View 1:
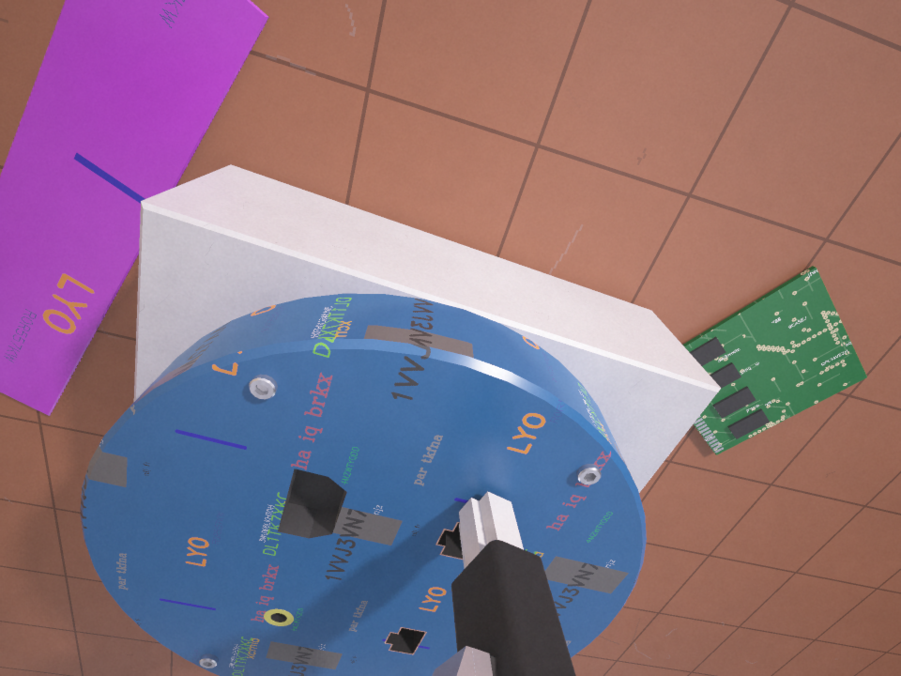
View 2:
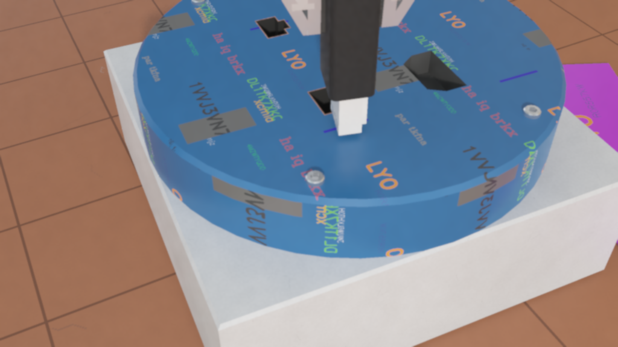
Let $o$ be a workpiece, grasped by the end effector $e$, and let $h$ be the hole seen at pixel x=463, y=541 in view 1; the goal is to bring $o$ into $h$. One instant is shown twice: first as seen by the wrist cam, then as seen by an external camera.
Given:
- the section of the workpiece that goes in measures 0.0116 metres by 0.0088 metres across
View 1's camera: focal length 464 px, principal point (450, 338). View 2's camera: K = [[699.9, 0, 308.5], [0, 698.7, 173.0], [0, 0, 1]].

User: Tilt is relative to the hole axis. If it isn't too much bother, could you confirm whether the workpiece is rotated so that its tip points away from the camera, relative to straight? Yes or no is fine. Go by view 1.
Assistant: Yes

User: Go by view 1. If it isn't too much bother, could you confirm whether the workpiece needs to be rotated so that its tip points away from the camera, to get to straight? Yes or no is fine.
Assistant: No

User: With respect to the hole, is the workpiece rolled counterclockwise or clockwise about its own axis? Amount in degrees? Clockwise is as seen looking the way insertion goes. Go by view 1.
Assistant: clockwise, 14°

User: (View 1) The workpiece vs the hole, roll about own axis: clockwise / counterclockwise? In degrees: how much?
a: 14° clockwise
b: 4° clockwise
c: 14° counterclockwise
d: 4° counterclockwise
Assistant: a

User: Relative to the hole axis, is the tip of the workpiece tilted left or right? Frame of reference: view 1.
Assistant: left

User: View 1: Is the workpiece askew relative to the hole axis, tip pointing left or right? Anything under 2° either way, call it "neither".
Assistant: left

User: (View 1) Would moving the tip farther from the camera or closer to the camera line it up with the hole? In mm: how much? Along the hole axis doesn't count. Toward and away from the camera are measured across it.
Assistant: farther, 12.1 mm

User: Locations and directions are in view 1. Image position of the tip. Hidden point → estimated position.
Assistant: (484, 512)

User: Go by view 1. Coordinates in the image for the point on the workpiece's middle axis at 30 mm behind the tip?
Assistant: (510, 648)

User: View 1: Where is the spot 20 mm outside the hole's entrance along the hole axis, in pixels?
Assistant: (466, 625)

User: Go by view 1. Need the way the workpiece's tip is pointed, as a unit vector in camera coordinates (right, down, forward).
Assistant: [-0.08, -0.44, 0.89]

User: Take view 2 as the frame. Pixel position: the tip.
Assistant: (345, 120)

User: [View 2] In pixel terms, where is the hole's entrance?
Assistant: (327, 100)

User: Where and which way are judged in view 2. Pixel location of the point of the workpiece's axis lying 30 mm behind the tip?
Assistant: (348, 37)

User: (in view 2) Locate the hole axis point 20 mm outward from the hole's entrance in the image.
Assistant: (328, 44)

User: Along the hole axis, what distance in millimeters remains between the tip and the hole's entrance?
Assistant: 1.7 mm

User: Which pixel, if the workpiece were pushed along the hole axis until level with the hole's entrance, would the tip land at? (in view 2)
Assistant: (345, 125)

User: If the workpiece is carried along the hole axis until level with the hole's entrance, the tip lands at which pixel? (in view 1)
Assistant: (483, 506)

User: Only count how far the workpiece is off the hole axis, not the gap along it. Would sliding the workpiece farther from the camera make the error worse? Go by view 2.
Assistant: No

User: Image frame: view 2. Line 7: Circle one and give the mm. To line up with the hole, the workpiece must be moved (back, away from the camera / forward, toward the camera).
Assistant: Back, away from the camera, 12.0 mm
